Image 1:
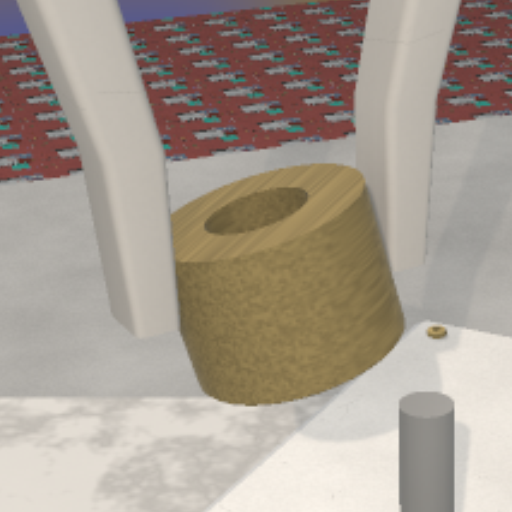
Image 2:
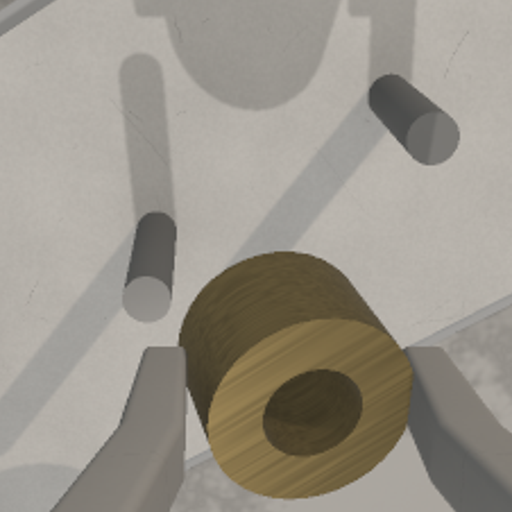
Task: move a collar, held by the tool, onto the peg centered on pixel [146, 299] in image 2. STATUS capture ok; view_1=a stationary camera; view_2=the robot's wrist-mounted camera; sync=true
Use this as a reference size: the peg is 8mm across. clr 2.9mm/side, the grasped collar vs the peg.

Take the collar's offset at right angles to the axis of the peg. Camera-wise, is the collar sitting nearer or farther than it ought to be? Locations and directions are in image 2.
farther
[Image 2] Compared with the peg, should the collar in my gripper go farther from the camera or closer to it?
It should go closer to the camera.
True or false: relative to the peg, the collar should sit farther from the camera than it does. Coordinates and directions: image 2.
False
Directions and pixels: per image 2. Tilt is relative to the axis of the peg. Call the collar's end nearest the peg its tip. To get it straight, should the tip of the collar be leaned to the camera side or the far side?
Lean it 7.2° to the far side.
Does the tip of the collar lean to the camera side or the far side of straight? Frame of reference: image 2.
It leans to the camera side, by 7.2°.
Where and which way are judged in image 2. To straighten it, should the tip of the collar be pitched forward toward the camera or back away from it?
The tip should be pitched back away from the camera.
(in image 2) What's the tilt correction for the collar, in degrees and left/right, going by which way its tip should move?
12.2° right
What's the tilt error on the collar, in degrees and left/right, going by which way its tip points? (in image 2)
12.2° left
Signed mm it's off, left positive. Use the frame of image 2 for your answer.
-19.2 mm
